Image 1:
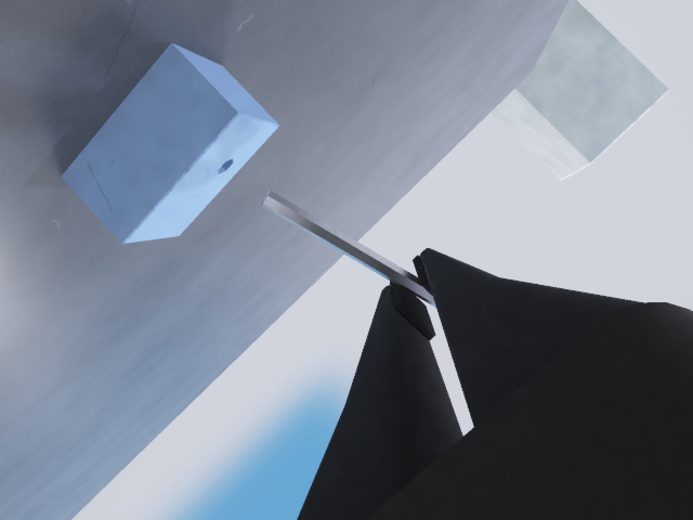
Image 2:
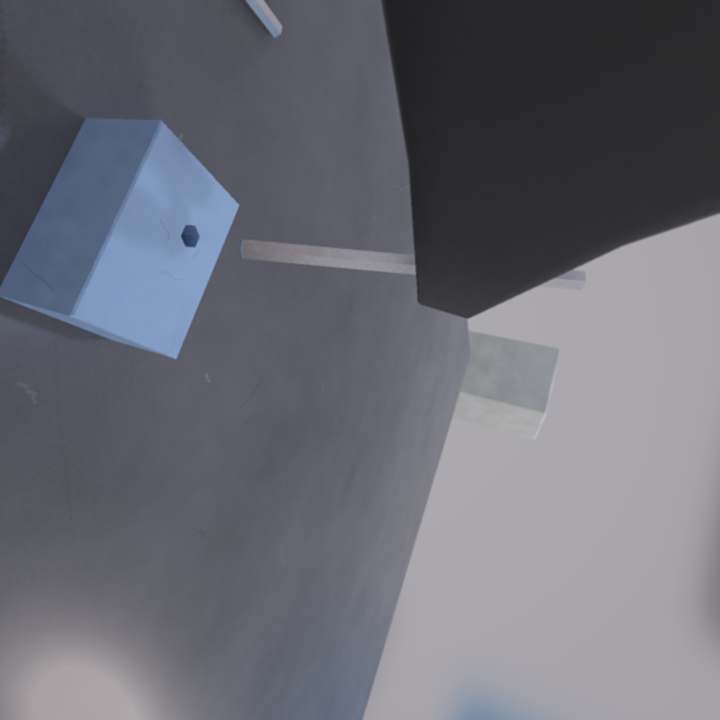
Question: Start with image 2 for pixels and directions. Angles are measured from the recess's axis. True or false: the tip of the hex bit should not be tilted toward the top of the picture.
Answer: False
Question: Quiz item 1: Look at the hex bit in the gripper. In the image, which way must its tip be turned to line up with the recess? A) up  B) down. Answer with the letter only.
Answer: A
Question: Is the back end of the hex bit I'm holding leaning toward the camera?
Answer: No.
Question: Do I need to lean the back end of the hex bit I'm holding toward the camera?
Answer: Yes.
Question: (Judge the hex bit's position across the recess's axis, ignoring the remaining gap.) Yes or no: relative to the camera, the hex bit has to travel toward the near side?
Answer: Yes
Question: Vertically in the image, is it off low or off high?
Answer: Low
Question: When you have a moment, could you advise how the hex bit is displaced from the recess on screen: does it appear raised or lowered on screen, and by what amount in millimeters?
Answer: Lowered, 0.8 mm
